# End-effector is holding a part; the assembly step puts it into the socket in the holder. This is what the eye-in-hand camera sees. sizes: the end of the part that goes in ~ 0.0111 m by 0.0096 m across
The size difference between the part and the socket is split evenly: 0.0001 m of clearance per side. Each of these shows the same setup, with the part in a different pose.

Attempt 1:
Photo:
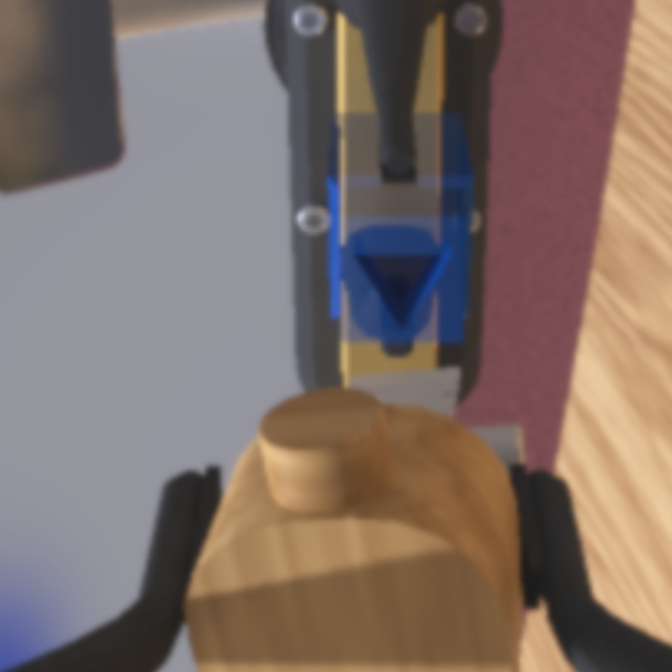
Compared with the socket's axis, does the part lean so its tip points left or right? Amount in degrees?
7° right

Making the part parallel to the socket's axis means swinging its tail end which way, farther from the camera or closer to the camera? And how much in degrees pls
1° farther

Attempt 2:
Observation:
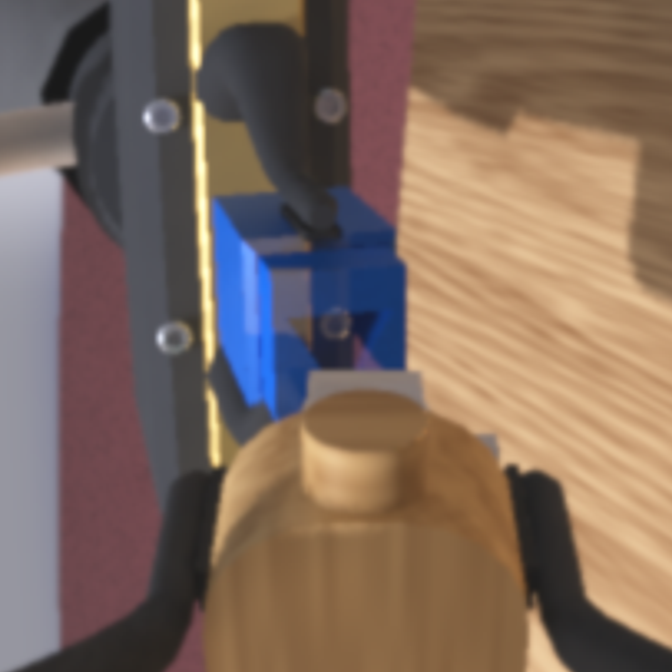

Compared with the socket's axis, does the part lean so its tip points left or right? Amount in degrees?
13° right

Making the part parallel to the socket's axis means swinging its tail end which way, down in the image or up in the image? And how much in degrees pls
10° up

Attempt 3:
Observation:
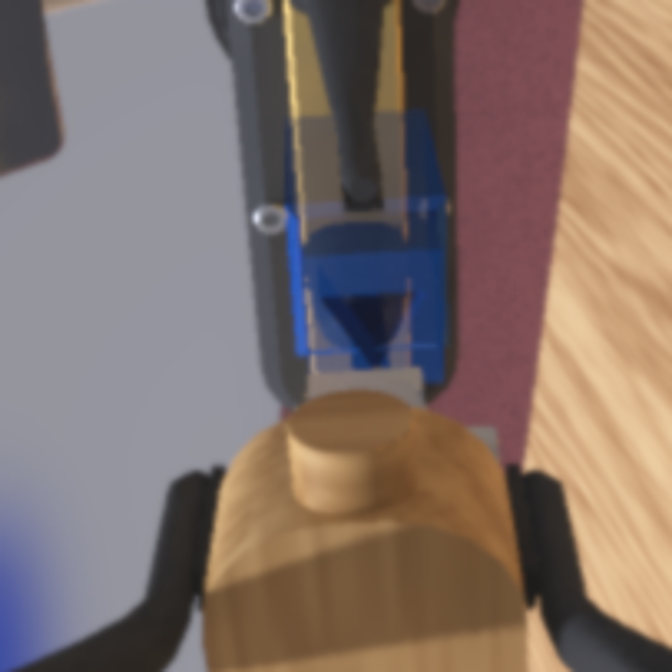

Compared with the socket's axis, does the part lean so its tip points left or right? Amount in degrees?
2° right

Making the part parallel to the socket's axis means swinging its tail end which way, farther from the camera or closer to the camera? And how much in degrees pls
4° farther

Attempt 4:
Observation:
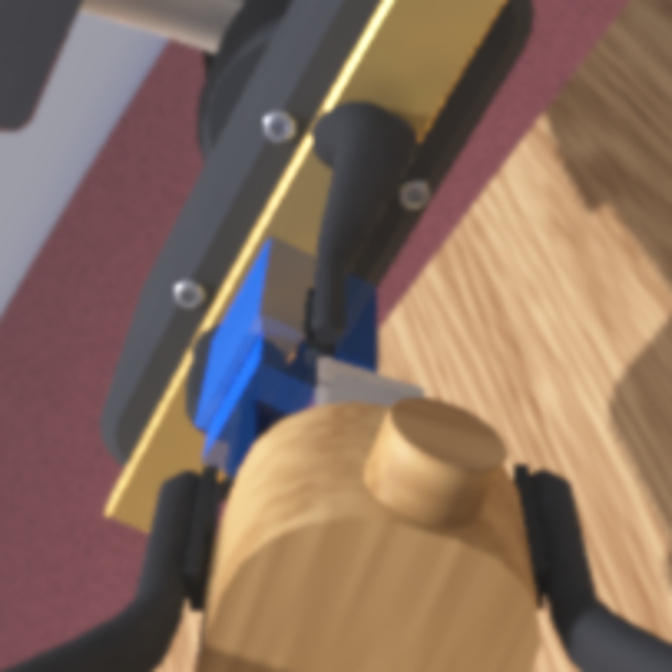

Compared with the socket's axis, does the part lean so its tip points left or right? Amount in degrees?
0°

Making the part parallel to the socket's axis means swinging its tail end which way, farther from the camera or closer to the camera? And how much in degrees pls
0°

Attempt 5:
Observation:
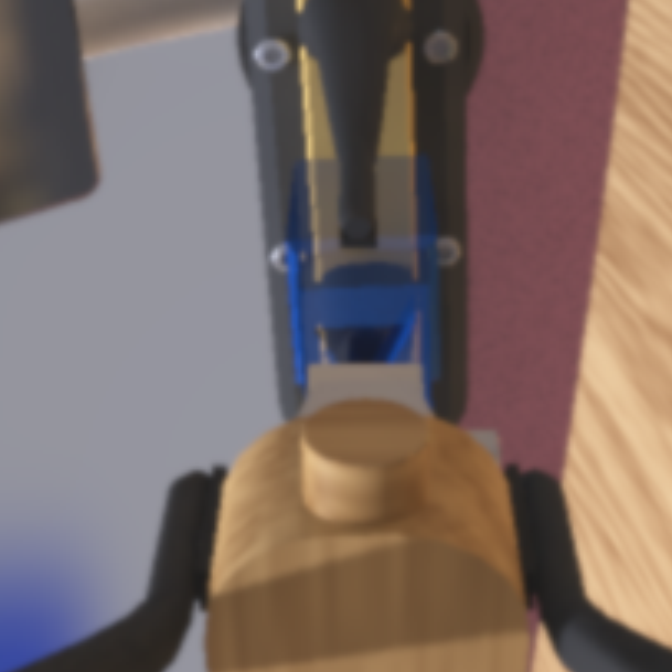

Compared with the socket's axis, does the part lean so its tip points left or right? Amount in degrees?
0°

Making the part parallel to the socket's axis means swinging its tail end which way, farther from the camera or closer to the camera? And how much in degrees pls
0°
